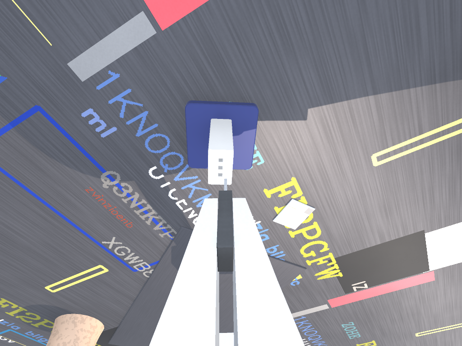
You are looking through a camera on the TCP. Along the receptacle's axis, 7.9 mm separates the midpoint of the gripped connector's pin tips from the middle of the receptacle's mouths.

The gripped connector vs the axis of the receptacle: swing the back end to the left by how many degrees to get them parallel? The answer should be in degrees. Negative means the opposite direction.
-1
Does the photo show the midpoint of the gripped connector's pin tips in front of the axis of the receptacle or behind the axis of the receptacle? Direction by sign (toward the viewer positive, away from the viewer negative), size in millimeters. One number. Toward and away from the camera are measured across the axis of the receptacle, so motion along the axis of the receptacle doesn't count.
-3.4
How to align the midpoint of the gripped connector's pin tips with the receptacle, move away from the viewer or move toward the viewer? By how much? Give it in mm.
toward, 3.4 mm
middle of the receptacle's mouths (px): (220, 168)
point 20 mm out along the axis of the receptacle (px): (220, 202)
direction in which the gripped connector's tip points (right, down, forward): [-0.01, -0.58, 0.81]
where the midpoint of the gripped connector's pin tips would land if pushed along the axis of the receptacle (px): (225, 174)
